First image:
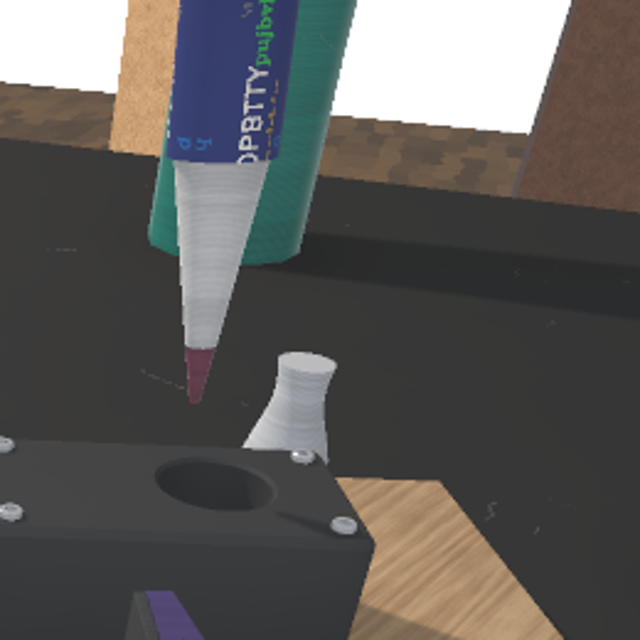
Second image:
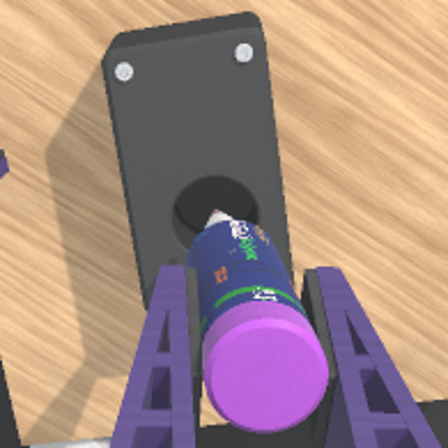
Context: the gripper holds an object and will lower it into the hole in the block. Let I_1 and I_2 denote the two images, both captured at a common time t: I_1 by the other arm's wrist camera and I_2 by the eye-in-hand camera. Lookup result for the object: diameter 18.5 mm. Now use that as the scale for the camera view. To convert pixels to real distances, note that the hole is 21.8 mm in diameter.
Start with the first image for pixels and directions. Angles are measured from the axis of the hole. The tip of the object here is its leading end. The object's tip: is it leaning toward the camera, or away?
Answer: toward
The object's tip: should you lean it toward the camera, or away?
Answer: away
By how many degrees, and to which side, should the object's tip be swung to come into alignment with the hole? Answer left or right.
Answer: 4 degrees, left
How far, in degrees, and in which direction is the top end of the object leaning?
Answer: 4° to the left
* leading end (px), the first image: (194, 401)
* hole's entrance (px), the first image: (215, 482)
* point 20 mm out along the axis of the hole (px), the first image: (235, 385)
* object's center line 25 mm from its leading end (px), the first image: (209, 265)
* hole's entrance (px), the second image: (214, 219)
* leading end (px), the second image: (216, 213)
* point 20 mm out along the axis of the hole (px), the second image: (214, 245)
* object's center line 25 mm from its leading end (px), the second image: (224, 240)
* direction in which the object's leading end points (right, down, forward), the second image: [0.01, -0.32, 0.95]
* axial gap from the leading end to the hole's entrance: 15.9 mm
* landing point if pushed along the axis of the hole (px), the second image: (216, 194)
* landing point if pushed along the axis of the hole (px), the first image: (180, 478)
